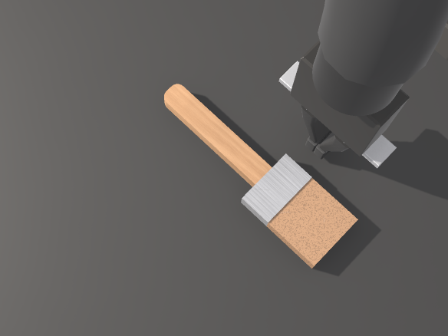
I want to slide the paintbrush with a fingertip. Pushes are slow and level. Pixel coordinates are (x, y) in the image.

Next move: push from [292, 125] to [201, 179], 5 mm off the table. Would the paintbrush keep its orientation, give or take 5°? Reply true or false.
false

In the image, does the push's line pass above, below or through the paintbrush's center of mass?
Above it

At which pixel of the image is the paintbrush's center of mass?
[266, 181]

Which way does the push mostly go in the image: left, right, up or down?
left
